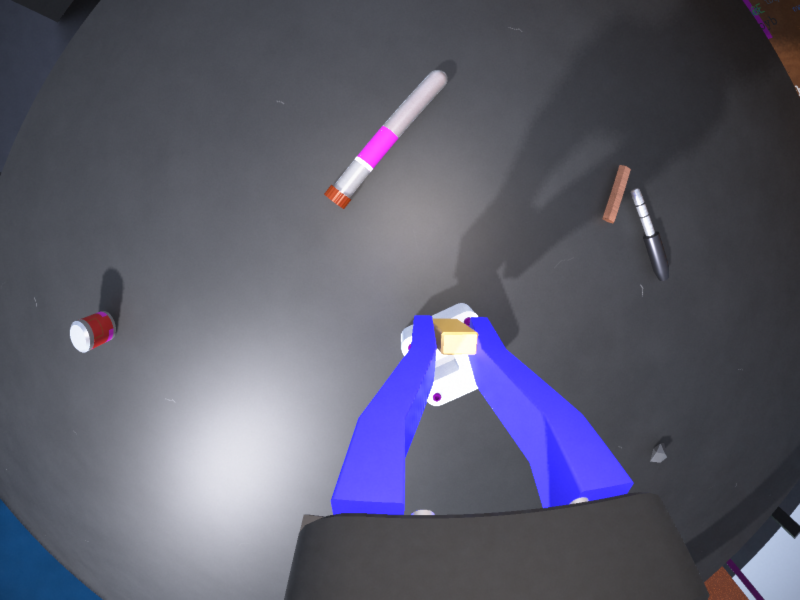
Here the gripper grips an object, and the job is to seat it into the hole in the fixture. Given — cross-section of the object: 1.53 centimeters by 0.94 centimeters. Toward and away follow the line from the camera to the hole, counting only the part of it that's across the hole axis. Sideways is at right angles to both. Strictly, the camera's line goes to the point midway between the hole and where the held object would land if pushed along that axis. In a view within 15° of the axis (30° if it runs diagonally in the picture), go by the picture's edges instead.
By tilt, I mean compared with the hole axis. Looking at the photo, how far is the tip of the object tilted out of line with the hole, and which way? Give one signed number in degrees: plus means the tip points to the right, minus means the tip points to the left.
-6°

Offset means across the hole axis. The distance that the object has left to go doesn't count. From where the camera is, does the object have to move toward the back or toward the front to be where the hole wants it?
back

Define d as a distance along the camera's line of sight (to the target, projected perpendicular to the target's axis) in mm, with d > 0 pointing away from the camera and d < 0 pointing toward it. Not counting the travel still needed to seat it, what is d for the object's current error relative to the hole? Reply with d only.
-21.3

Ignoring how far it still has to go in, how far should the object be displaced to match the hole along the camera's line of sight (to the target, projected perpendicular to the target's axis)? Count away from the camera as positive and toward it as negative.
+21.3 mm

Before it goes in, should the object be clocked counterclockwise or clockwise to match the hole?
counterclockwise

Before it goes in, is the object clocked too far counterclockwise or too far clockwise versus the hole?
clockwise

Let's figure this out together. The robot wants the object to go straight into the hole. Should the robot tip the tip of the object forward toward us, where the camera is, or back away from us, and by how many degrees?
Forward toward us, 3 degrees.

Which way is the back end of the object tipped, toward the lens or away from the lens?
Toward the lens

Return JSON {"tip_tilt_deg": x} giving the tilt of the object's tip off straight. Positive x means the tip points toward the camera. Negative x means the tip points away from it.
{"tip_tilt_deg": -3}
